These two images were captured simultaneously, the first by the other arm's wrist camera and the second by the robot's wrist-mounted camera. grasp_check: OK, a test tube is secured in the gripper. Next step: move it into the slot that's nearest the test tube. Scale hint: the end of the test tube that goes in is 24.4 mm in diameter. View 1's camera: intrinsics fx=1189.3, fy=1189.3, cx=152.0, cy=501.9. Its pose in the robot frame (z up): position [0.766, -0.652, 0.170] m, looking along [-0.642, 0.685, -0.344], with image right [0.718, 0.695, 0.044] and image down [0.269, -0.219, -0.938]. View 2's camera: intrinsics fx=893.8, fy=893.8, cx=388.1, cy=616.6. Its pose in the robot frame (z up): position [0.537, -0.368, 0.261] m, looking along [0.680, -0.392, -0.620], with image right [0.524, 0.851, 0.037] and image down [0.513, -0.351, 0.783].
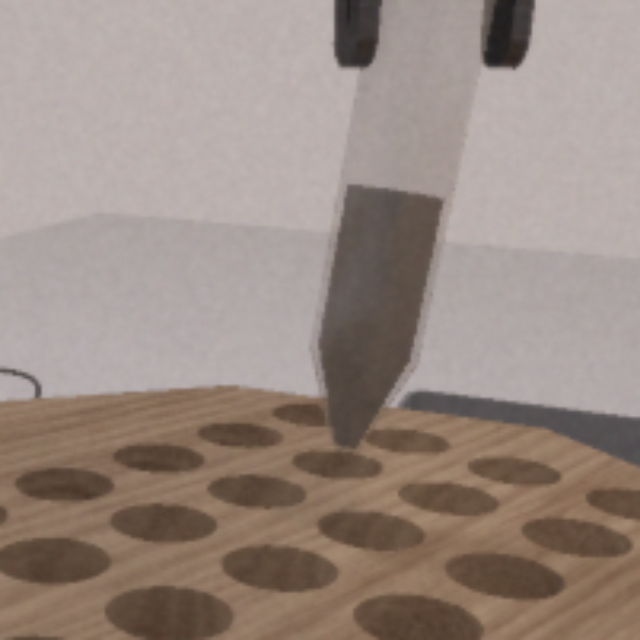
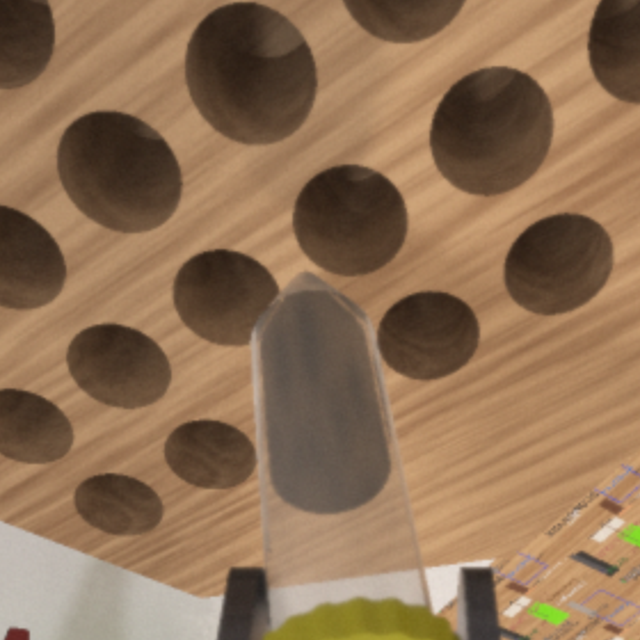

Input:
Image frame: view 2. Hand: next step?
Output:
Tilt the test tube's tail end 5.4° to the left, pivoting on its tip. Shift the test tube 9.6 mm to the right and 2.4 mm nearer to the camera. Then push it straight in.
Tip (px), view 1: (345, 448)
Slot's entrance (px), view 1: (370, 529)
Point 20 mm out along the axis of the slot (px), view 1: (380, 450)
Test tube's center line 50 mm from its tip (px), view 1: (388, 227)
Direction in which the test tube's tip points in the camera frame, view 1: [-0.14, 0.94, 0.32]
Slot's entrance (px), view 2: (350, 223)
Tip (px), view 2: (305, 284)
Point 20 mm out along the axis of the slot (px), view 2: (351, 272)
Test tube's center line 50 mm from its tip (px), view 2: (326, 441)
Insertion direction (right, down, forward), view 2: [-0.04, -0.78, 0.62]
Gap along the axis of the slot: 21.4 mm
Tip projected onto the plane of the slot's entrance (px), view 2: (307, 232)
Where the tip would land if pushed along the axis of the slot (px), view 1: (335, 534)

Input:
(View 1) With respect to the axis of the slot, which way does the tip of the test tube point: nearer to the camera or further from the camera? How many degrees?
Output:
Nearer, 2.3°

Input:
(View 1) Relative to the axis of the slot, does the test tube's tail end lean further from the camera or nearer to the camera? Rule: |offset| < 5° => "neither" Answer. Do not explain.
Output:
neither
